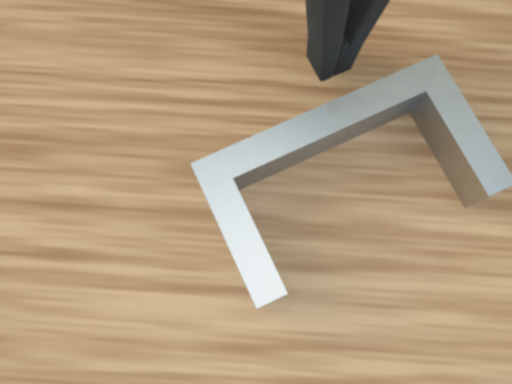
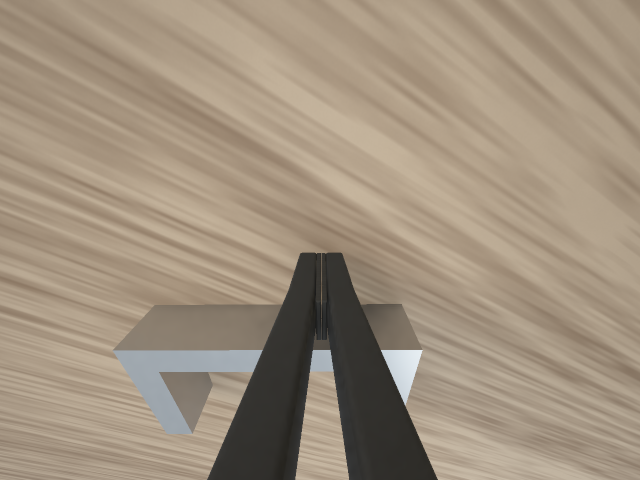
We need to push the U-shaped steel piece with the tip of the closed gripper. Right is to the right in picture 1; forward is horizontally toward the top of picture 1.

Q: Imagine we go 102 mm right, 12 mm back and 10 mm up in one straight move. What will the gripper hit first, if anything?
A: The U-shaped steel piece
